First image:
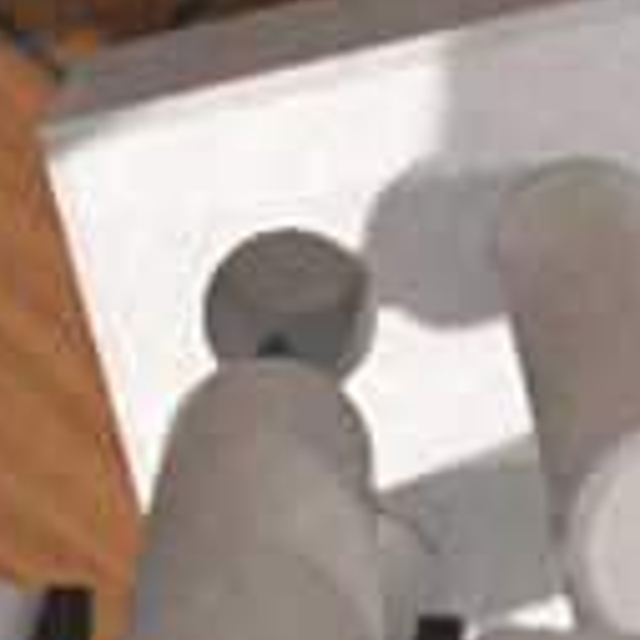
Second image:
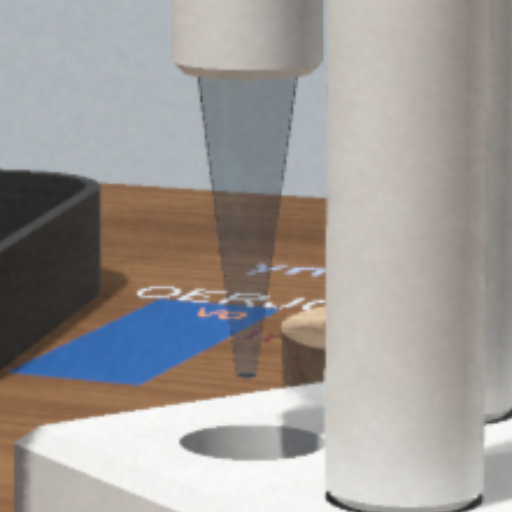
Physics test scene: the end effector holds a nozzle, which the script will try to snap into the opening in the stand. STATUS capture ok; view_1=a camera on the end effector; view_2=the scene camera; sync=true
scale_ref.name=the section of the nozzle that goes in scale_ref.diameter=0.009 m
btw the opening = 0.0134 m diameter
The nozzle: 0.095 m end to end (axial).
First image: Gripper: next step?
It's lined up and straight, so guide it straight in.
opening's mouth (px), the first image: [289, 315]
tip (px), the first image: [277, 343]
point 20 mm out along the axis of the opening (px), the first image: [284, 388]
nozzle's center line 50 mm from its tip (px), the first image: [258, 578]
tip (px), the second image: [246, 375]
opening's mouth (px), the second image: [252, 442]
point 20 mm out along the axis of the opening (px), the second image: [253, 225]
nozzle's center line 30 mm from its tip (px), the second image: [247, 45]
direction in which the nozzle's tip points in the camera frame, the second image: [0.00, 0.99, 0.16]
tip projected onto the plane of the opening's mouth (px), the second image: [245, 444]
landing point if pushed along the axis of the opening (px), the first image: [279, 321]
